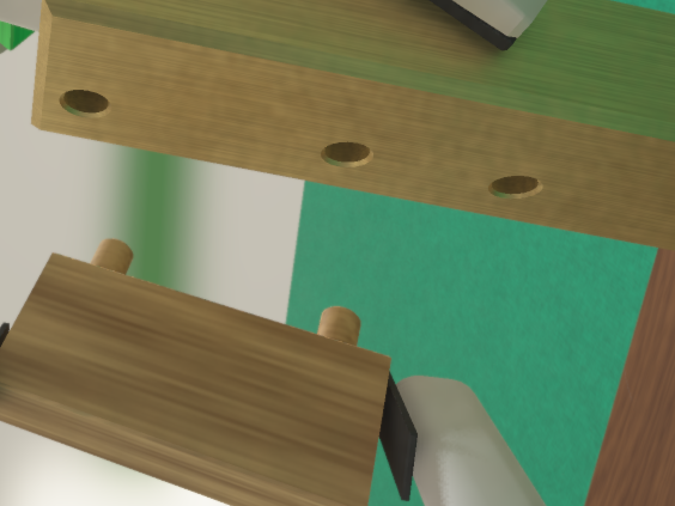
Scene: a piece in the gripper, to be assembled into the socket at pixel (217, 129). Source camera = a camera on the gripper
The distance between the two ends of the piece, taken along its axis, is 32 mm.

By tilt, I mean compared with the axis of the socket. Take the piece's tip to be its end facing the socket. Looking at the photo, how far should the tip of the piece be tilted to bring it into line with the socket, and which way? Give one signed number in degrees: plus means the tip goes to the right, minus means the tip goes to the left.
-12°
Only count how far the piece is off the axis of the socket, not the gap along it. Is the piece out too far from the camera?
Yes
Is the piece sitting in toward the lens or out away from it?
out
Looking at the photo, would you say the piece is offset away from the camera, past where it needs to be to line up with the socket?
Yes
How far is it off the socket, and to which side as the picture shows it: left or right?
3.3 mm to the right
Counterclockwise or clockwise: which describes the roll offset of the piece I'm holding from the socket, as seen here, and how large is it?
Counterclockwise, 12°.
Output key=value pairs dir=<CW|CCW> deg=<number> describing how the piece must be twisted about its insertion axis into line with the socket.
dir=CW deg=12
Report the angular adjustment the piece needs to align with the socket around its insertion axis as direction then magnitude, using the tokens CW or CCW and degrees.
CW 12
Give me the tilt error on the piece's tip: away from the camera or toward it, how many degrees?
Away from the camera, 14°
